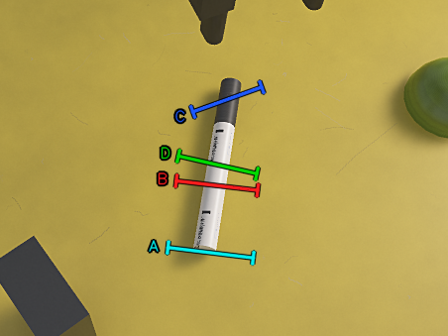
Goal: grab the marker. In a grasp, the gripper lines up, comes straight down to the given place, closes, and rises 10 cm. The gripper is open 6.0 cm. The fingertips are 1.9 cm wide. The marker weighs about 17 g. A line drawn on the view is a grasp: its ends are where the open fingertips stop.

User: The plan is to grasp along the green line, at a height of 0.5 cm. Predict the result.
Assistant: It slips out as the fingers close.
